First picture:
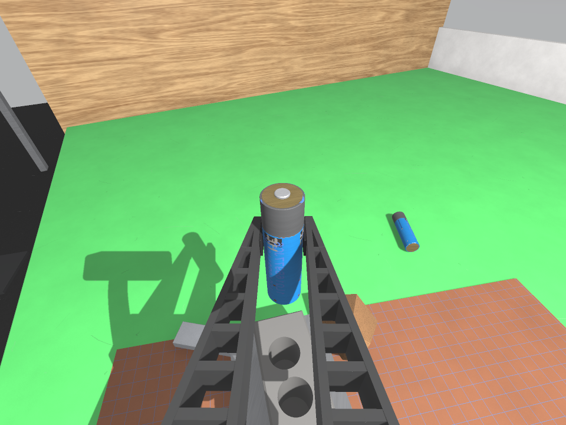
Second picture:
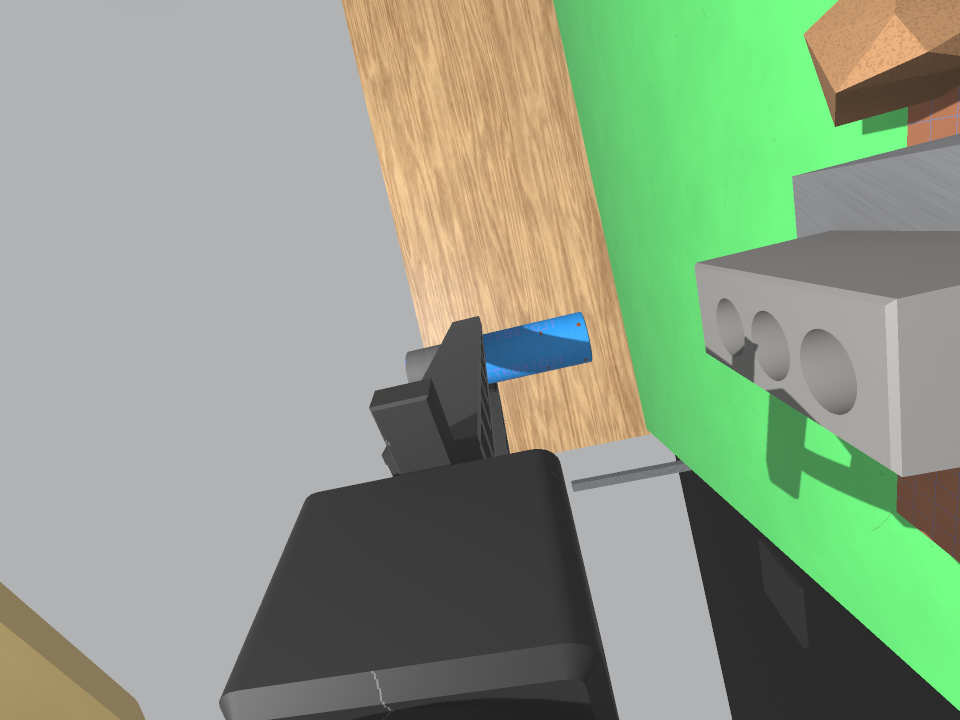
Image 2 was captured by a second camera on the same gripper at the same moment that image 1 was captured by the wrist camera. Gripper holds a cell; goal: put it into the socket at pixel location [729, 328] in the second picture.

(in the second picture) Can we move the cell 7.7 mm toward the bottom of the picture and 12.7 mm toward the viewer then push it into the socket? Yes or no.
Yes. It's already straight, so go ahead.
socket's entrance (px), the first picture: (284, 352)
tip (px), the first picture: (284, 290)
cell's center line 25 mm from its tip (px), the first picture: (283, 260)
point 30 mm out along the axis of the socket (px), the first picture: (283, 327)
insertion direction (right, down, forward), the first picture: [0.01, 0.77, 0.64]
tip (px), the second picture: (586, 336)
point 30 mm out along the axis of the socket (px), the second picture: (634, 349)
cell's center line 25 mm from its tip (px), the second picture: (517, 352)
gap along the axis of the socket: 42.7 mm
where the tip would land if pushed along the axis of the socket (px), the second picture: (709, 308)
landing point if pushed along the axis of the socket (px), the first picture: (284, 328)
